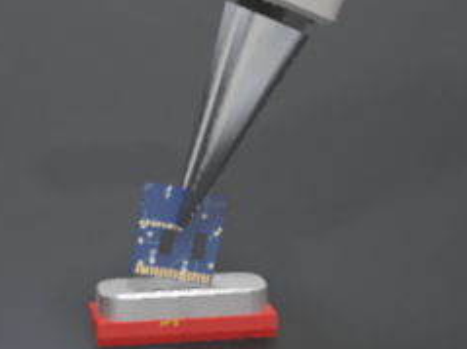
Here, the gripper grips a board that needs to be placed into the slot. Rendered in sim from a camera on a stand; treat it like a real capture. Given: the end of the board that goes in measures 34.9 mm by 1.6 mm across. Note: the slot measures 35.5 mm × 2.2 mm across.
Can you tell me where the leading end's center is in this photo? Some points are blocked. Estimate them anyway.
(170, 278)
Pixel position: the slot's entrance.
(174, 288)
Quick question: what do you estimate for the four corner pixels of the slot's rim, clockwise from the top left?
(132, 290), (215, 285), (216, 287), (133, 291)
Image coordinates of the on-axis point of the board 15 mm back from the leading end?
(176, 243)
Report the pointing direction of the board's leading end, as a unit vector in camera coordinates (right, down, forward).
[-0.17, 0.98, 0.08]
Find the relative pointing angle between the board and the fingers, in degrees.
14°
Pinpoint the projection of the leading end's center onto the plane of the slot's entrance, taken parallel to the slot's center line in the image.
(170, 289)
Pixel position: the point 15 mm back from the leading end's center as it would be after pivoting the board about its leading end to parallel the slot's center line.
(170, 244)
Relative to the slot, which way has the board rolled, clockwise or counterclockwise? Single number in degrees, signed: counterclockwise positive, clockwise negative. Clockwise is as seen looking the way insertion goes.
-2
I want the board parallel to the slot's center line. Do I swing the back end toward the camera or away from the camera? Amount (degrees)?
Toward, 9°
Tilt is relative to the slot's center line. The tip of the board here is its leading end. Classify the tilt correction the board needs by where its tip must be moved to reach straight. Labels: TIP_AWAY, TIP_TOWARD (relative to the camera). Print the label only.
TIP_AWAY
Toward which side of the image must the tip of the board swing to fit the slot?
Right
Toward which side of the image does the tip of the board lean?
Left
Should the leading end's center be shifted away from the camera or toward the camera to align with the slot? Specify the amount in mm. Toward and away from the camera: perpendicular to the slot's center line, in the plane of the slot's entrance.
Unclear from this view: probably between 5.0 mm toward and 7.0 mm away. A closer look or another angle would help.
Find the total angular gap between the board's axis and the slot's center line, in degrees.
13°
